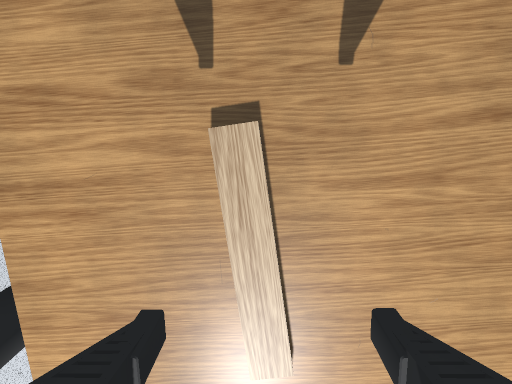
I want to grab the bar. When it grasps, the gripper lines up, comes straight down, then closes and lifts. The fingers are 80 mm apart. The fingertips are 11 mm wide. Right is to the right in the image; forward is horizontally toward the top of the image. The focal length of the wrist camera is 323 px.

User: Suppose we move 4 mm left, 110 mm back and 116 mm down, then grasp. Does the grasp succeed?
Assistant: Yes

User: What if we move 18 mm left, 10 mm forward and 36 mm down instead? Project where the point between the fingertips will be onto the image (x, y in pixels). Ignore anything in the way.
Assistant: [230, 261]

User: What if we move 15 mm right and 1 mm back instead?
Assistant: [306, 327]
